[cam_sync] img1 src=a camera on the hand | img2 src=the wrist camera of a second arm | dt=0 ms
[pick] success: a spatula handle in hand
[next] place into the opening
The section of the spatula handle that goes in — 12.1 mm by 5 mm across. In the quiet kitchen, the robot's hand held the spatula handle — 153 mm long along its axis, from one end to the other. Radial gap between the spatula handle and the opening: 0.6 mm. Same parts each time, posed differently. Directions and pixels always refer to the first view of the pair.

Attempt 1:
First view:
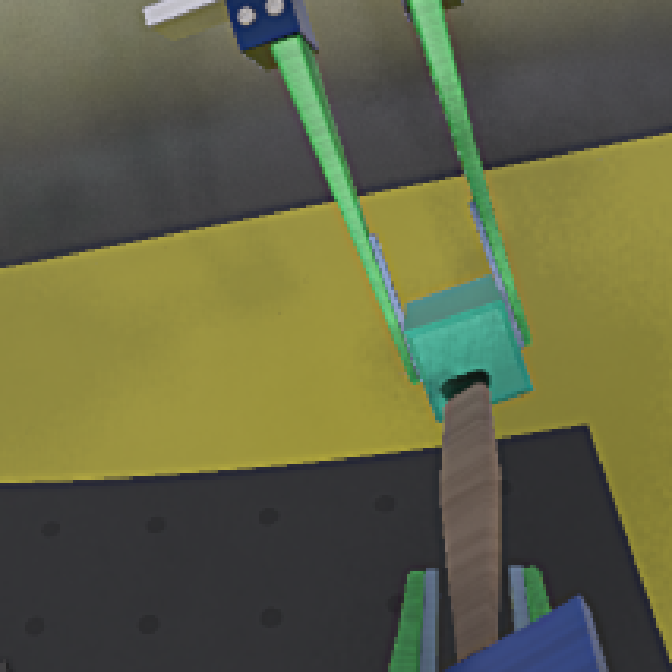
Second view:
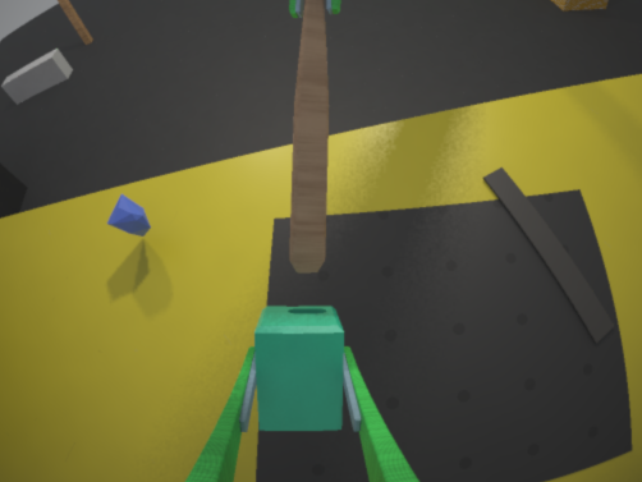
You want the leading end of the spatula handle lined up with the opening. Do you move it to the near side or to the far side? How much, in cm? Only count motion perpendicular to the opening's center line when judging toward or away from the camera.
Far side, 0.2 cm

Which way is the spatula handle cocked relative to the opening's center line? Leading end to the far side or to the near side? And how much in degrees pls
Far side, 1 degree

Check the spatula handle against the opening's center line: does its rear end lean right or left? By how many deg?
Left, 2 degrees

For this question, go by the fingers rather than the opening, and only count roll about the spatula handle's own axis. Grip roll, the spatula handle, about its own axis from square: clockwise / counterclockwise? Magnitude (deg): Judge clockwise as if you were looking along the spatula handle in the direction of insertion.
Counterclockwise, 32 degrees
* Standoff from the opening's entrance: 1.4 cm

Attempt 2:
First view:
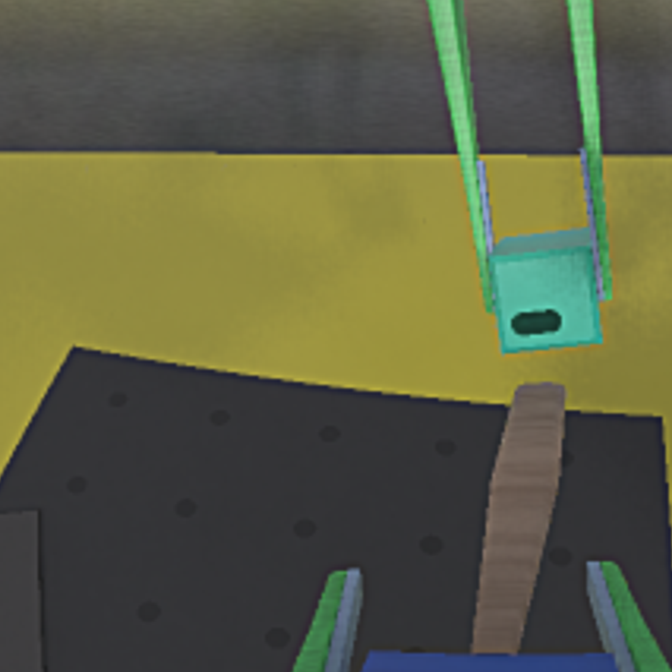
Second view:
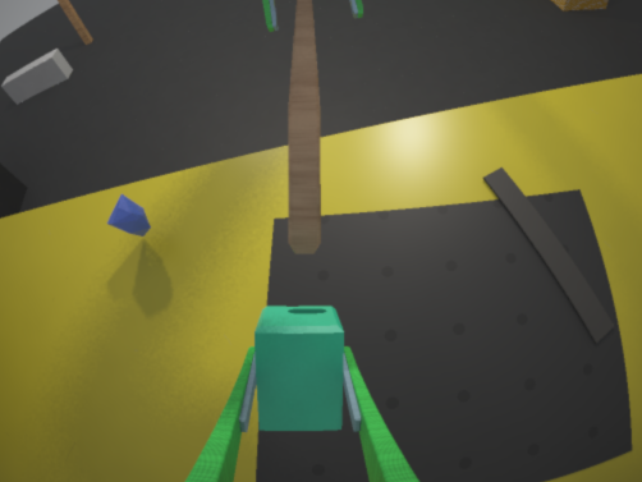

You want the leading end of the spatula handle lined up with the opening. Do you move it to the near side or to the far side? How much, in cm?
Near side, 1.1 cm

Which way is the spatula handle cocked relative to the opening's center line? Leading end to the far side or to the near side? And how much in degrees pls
0 degrees

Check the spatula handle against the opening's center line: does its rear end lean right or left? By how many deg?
0 degrees

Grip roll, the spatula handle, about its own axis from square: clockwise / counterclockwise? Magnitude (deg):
Counterclockwise, 2 degrees
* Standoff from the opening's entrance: 1.9 cm
